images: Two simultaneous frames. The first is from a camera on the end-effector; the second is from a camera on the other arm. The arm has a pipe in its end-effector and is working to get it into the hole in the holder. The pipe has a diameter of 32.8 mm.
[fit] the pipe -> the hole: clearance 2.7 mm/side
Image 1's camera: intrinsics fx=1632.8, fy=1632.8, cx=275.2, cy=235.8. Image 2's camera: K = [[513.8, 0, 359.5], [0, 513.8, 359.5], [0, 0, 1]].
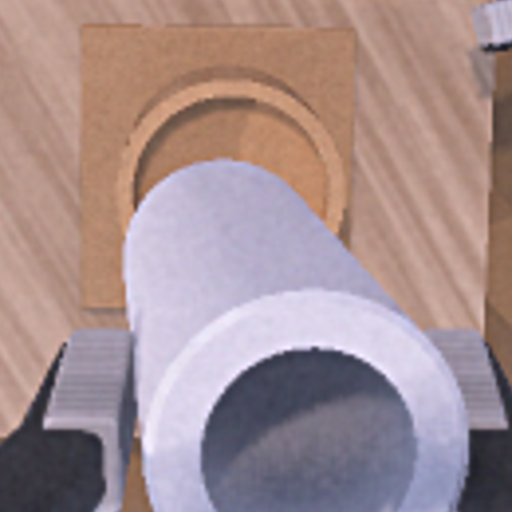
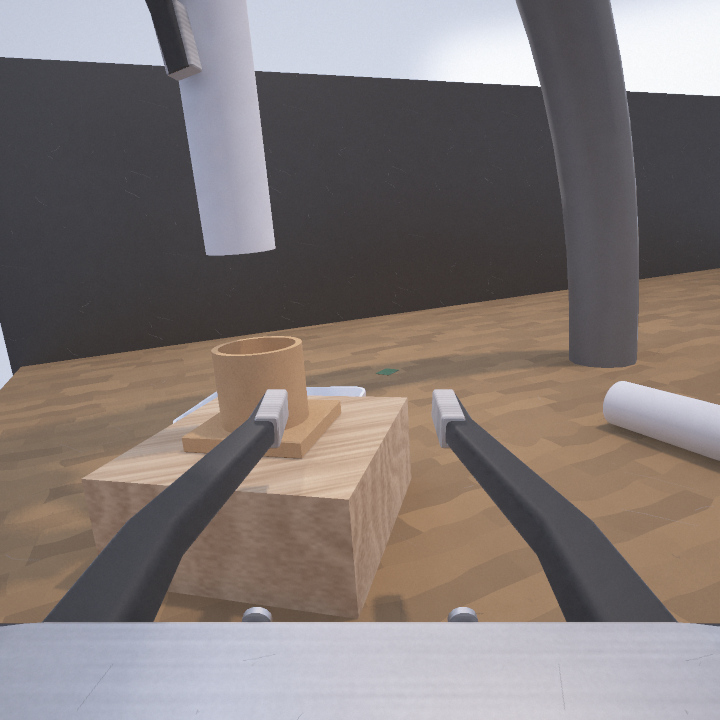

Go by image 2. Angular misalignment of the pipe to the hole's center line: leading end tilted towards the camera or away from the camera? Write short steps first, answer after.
If it were straight, the pipe would be seen about 89° from end-on
It's seen about 86° from end-on
Its rear end leans 89 - 86 = 3° towards the camera, so its leading end points away from the camera
Answer: Away
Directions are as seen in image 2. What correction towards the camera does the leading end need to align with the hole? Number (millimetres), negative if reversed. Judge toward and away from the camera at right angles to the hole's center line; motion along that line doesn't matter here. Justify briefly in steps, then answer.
Leading end at (241, 251), hole at (257, 345)
Gap along the axis ≈ 45.8 mm
Pushed straight in, it lands at (252, 344)
Its miss has a component of 1.5 px away from the camera
Scale that way ≈ 0.39 px/mm
Offset = 1.5 / 0.39 = 3.8 mm
Answer: 3.8
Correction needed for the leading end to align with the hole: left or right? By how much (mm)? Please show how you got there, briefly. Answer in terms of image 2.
Leading end at (241, 251), hole at (257, 345)
Gap along the axis ≈ 45.8 mm
Pushed straight in, it lands at (252, 344)
Its miss has a component of 4.4 px left
Scale that way ≈ 2.05 px/mm
Offset = 4.4 / 2.05 = 2.1 mm
Answer: Right, 2.1 mm
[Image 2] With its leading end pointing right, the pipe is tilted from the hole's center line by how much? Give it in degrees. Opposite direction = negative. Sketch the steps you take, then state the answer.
Leading end at (241, 251)
50 mm back along its center line: (225, 138)
If it were straight, that would be at (227, 139)
The difference has a component of 1.7 px left
At about 2.26 px/mm, that's 1.7 / 2.26 = 0.8 mm
Its rear end leans asin(0.8 / 50) = 1° that way, so its leading end points right
Answer: 1
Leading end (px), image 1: (222, 258)
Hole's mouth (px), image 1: (231, 194)
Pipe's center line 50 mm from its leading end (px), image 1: (251, 322)
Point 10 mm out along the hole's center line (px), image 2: (254, 325)
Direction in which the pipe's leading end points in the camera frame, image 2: [0.07, 0.95, 0.30]
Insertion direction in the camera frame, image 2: [0.07, 0.97, 0.24]
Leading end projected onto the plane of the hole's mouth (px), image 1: (218, 213)
